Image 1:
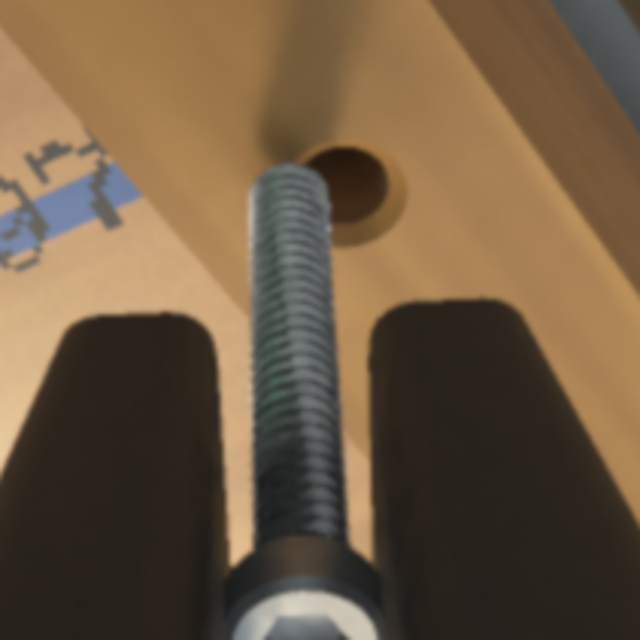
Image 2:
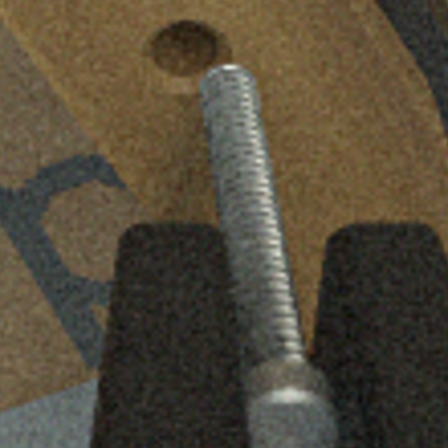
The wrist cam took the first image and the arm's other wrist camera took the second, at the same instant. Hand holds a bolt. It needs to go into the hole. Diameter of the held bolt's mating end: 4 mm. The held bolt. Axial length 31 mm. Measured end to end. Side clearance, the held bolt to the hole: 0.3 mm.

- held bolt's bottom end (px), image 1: [288, 194]
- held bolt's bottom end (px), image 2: [227, 85]
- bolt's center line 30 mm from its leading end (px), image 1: [303, 619]
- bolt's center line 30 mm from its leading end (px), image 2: [283, 417]
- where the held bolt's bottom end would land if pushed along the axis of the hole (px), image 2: [224, 71]
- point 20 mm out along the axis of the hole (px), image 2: [214, 255]

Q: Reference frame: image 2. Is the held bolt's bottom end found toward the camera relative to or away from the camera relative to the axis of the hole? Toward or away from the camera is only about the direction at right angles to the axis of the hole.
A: away
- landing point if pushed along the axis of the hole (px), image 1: [287, 177]
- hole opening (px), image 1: [343, 195]
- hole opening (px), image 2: [185, 57]
